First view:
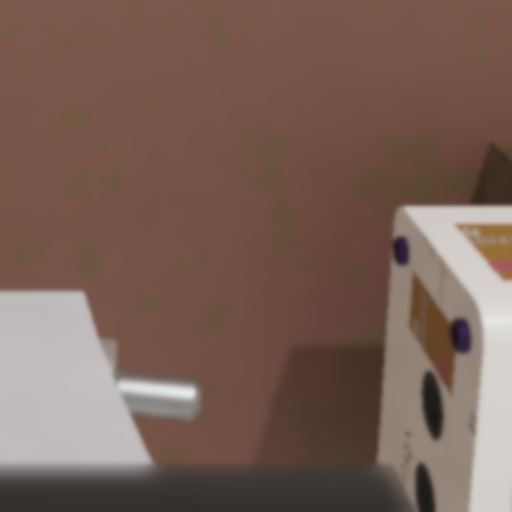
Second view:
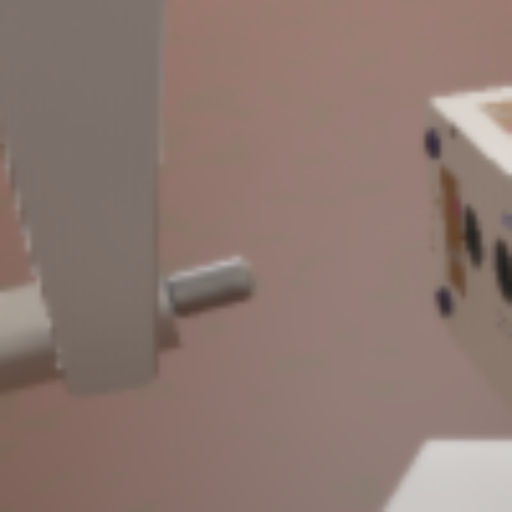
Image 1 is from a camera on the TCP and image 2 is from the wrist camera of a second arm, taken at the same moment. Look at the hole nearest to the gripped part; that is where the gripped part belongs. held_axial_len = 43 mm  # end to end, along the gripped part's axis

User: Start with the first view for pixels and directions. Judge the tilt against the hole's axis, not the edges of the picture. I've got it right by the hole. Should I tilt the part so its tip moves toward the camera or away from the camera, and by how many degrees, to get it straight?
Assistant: Tip away from the camera, 4°

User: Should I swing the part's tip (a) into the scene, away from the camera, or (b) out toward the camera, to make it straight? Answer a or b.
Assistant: a

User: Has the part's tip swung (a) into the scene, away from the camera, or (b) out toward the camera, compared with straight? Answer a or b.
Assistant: b

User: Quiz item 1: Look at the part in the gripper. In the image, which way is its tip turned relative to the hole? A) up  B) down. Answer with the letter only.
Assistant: B

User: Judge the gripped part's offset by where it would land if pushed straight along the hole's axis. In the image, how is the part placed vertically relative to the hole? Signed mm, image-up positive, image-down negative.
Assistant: +0.6 mm

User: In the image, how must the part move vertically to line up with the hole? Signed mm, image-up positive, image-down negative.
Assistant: -0.6 mm
